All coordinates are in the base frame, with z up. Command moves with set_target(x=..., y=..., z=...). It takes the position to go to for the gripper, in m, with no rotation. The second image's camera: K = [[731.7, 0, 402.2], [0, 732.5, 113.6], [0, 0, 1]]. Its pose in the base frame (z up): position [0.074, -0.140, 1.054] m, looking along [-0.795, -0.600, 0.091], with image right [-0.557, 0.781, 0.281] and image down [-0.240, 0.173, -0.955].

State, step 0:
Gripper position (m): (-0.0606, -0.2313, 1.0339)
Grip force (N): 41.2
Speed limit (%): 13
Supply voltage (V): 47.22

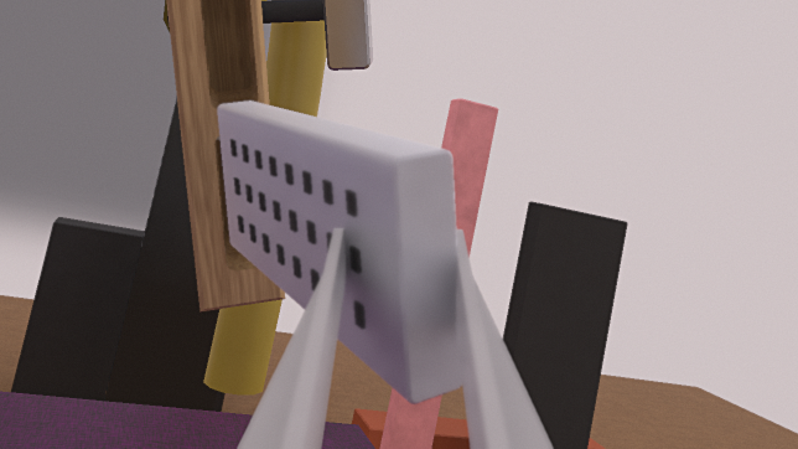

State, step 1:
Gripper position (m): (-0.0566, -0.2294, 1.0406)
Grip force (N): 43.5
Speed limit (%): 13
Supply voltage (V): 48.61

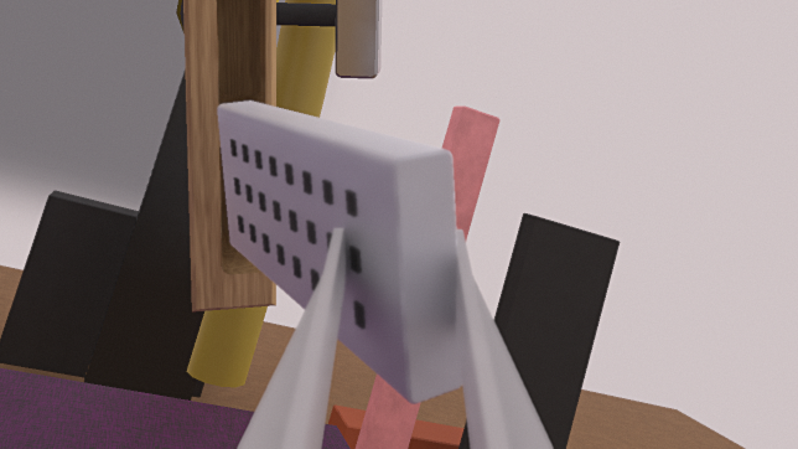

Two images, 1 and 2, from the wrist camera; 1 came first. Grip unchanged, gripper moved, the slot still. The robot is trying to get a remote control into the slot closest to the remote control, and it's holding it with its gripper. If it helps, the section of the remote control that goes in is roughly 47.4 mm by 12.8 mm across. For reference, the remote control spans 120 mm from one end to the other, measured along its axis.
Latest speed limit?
13%
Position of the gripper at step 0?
(-0.0606, -0.2313, 1.0339)
